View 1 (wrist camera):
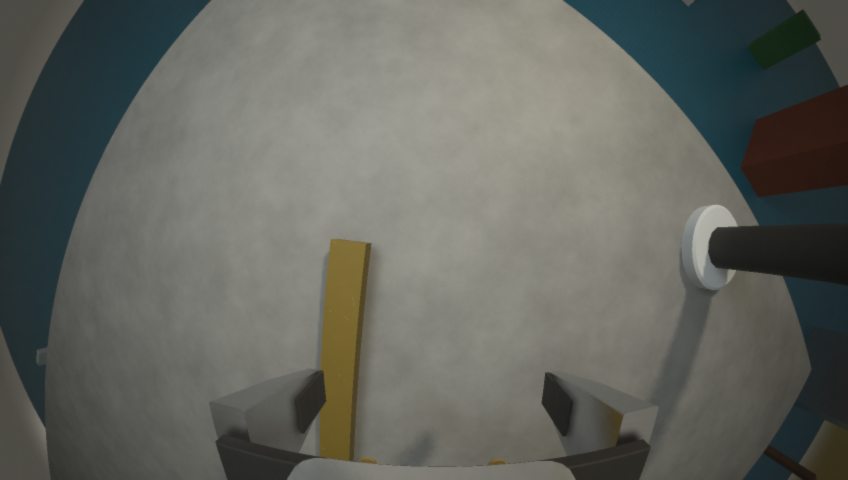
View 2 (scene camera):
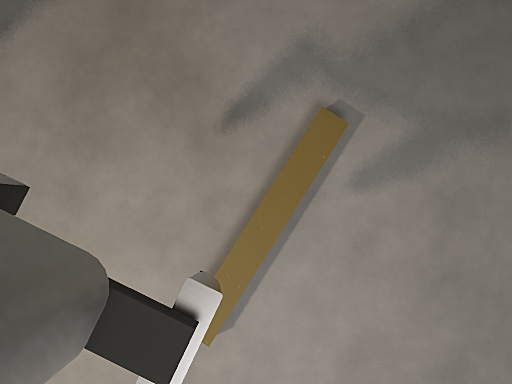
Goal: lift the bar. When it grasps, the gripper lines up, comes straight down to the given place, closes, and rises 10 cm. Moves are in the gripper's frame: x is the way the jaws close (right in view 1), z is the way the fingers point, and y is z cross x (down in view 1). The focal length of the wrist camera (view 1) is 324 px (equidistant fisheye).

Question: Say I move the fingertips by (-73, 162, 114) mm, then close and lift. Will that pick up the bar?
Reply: Yes

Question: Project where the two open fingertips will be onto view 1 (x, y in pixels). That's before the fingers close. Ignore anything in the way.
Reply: (308, 467) and (413, 478)

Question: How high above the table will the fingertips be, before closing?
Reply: 10 mm

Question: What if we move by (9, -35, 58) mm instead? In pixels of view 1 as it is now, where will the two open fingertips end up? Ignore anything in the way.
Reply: (364, 299) and (533, 299)

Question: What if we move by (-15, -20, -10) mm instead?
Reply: (285, 354) and (522, 361)

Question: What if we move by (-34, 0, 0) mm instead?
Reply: (266, 377) and (476, 392)

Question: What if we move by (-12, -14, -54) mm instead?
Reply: (245, 405) and (561, 419)

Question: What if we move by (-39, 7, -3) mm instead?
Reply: (257, 389) and (466, 406)

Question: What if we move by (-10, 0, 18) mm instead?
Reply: (318, 371) and (515, 375)

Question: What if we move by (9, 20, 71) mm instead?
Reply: (370, 370) and (522, 370)

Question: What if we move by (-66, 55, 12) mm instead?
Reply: (246, 437) and (413, 462)
